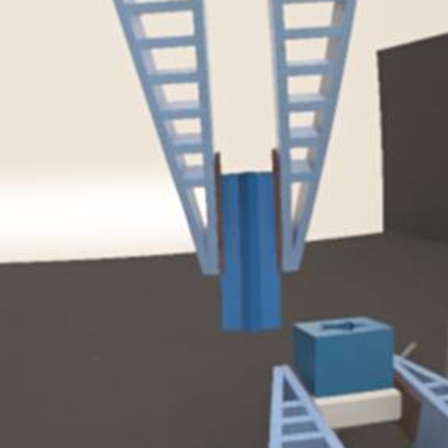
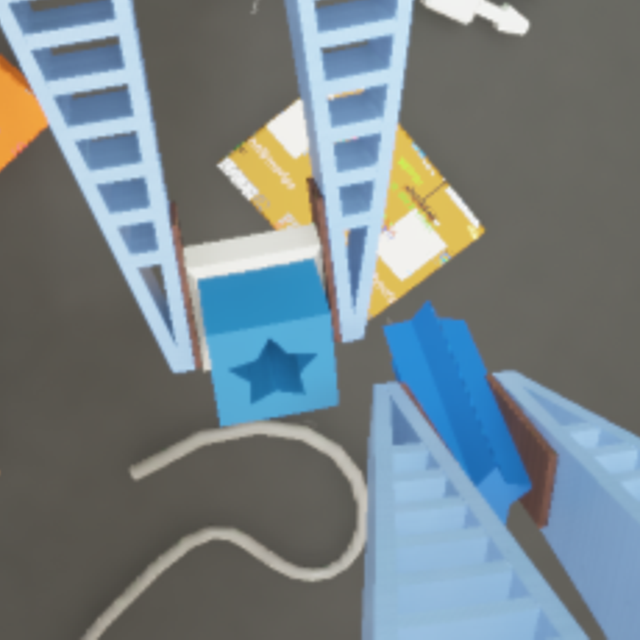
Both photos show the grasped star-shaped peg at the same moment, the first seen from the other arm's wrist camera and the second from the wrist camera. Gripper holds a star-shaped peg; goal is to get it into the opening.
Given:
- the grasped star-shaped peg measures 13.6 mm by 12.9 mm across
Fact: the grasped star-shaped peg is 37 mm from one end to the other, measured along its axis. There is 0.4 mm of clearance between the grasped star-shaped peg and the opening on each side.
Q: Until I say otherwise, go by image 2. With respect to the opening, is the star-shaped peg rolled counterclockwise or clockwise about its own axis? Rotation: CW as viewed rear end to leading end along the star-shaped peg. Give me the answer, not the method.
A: Clockwise
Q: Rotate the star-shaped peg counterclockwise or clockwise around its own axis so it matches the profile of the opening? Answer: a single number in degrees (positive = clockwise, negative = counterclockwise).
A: -11
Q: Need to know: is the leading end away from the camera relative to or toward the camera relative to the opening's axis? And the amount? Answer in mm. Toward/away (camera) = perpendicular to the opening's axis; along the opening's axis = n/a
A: 0.3 mm toward
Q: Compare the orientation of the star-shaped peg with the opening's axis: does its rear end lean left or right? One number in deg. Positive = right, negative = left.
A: 0
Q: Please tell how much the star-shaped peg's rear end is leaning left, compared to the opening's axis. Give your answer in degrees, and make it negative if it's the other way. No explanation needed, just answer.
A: 0
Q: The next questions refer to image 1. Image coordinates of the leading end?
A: [251, 327]
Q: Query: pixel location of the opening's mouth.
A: [341, 326]
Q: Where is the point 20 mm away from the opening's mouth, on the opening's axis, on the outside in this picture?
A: [340, 247]
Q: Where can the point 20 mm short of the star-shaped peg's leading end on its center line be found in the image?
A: [249, 244]
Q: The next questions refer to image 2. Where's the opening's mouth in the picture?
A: [274, 372]
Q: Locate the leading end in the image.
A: [421, 334]
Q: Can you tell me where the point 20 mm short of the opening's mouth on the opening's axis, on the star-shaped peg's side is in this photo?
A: [292, 458]
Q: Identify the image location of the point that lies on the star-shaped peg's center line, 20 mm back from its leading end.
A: [454, 418]
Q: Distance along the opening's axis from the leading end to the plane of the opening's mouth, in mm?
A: 2.4 mm
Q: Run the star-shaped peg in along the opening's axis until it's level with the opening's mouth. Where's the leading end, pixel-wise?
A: [418, 325]
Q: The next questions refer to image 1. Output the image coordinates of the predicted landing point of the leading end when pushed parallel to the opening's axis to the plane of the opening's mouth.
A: [251, 337]
